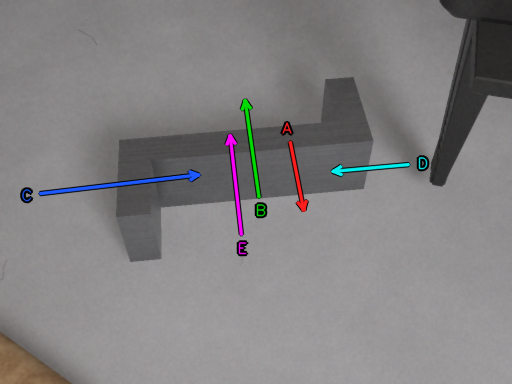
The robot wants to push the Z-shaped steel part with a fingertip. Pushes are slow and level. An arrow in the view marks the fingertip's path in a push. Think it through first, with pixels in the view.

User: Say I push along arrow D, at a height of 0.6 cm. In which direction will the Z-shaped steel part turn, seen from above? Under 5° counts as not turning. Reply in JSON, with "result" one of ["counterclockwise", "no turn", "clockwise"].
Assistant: Center of mass: (246, 165)
Path: (408, 164) to (333, 171)
Looking along the push, its line passes 0.1 cm right of the center of mass.
That leaves almost no lever to turn it.
Answer: {"result": "no turn"}
